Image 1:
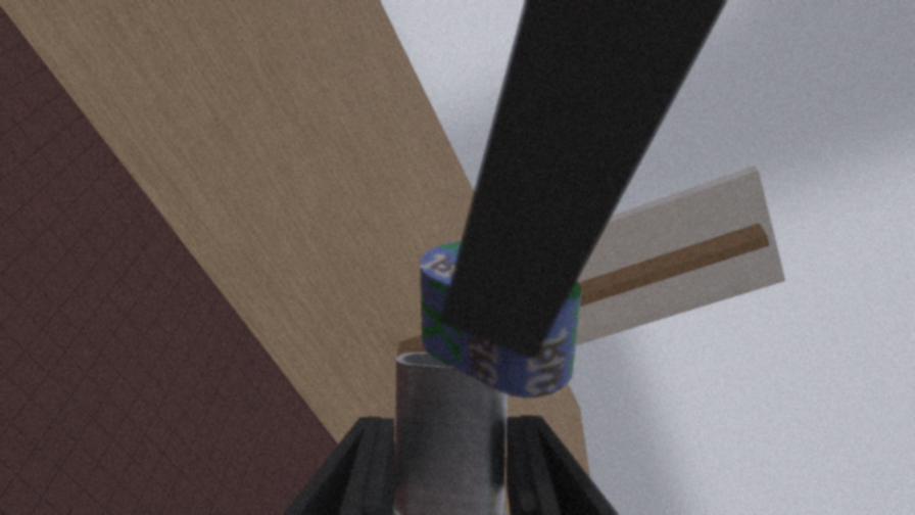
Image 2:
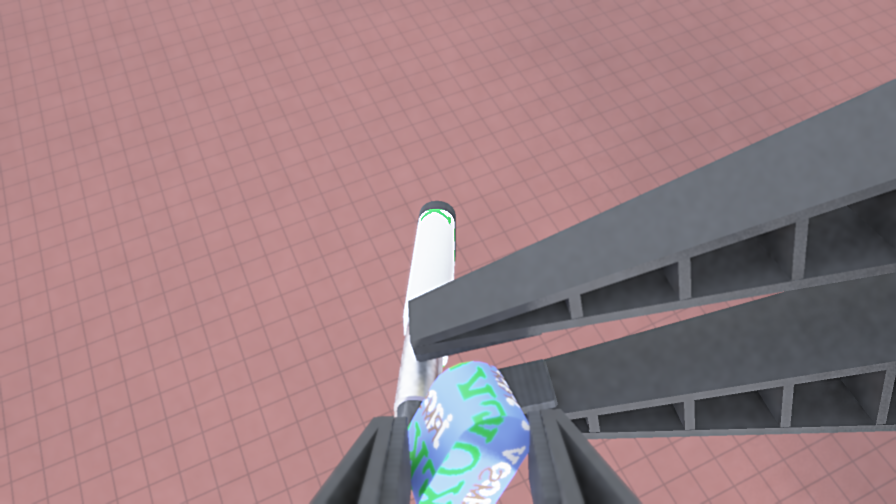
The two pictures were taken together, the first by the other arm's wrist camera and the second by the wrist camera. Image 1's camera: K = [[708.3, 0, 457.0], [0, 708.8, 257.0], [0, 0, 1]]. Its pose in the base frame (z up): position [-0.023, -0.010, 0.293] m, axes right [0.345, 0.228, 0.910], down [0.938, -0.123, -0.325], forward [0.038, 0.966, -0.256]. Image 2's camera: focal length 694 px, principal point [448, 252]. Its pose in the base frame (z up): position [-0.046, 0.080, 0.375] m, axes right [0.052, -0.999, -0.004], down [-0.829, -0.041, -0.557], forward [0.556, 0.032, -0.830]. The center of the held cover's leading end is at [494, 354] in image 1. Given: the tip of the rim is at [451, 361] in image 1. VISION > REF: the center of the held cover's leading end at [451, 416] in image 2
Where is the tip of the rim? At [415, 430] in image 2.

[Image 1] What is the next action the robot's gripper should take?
Swing the held cover's tail end 20° away from the viewer, pivoting on its leading end. Roll it 29° anticlockwise, as seen from its tail end. Move the held cover 6.0 mm to the left and 7.4 mm away from the viewer. Then slide it straight on.
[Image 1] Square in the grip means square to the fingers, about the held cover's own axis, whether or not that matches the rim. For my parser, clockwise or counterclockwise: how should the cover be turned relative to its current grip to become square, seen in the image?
counterclockwise
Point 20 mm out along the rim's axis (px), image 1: [454, 225]
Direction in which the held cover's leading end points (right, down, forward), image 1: [-0.01, 0.89, 0.46]
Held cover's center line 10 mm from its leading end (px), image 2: [470, 462]
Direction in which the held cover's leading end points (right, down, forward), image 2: [-0.29, -0.49, 0.83]
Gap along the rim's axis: 3.2 mm
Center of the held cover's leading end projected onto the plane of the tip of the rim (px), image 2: [451, 401]
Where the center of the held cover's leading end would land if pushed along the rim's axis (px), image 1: [494, 377]
